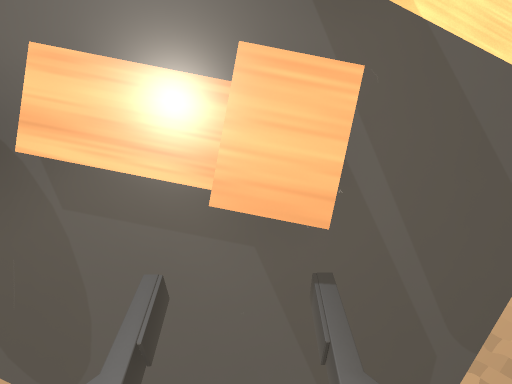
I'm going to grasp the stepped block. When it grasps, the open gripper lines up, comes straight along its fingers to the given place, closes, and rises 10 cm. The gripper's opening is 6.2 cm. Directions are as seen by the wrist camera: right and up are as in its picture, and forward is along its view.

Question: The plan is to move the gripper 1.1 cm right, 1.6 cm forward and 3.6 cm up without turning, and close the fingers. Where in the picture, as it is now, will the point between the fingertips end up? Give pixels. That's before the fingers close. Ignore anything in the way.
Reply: (263, 201)

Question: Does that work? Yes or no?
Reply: Yes
